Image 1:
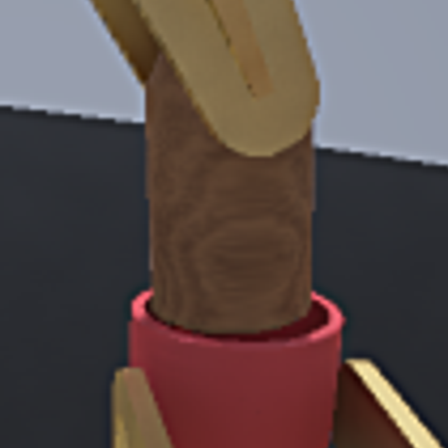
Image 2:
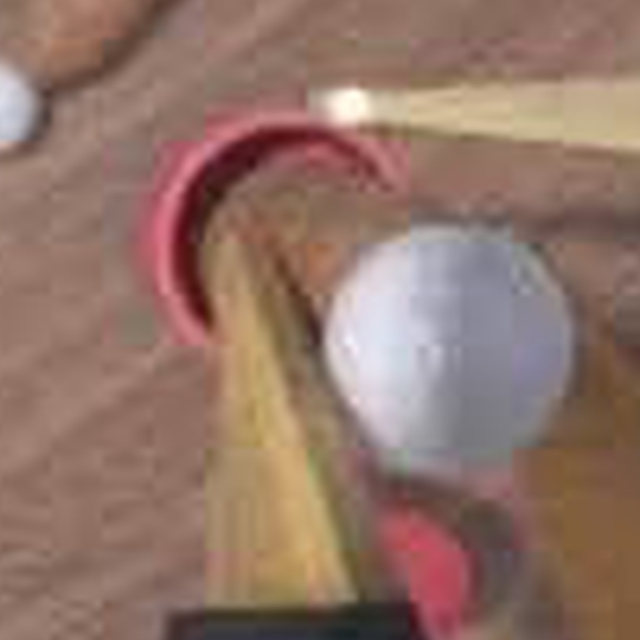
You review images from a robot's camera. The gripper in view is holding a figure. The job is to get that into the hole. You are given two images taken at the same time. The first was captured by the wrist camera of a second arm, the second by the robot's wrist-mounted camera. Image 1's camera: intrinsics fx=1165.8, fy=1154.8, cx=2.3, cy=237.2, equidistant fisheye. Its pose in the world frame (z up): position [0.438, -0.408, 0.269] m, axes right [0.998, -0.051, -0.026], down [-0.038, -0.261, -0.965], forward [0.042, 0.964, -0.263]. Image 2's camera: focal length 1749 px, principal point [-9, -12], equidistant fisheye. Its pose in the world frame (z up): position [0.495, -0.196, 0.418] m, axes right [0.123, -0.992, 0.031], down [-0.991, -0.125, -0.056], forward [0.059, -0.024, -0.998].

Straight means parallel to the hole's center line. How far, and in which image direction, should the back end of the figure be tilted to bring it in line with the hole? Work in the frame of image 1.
3° to the right
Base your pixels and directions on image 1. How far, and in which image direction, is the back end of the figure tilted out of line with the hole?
3° to the left
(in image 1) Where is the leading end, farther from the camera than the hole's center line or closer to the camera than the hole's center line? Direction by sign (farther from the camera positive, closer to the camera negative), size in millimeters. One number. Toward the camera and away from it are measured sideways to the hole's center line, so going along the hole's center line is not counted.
-2
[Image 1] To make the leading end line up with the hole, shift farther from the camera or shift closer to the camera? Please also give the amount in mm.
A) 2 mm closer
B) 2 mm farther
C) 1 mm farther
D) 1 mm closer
B
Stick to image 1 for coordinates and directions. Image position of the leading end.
[231, 306]
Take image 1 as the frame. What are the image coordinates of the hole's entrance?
[237, 309]
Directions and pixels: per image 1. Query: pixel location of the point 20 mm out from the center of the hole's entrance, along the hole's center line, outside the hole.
[245, 184]
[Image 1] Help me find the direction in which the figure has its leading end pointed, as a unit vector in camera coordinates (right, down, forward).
[0.06, 0.96, 0.29]
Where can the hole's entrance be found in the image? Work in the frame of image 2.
[289, 245]
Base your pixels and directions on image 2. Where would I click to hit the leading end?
[301, 258]
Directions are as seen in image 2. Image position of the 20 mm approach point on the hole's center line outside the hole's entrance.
[326, 256]
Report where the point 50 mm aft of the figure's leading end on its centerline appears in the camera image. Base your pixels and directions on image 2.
[421, 332]
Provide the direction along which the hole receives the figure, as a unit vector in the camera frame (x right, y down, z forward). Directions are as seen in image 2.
[-0.03, 0.08, 1.00]
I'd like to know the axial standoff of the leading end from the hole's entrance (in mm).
1 mm
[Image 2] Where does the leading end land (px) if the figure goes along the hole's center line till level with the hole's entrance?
[299, 258]
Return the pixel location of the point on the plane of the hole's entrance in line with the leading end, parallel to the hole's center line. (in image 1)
[230, 312]
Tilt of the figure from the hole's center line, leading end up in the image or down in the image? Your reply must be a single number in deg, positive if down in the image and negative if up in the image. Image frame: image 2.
-4
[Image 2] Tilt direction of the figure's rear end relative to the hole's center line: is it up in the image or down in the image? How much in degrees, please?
Down, 4°
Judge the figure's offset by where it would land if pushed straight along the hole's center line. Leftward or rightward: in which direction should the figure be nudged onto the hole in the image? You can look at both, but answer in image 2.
Leftward
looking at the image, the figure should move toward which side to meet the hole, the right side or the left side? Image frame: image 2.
the left side
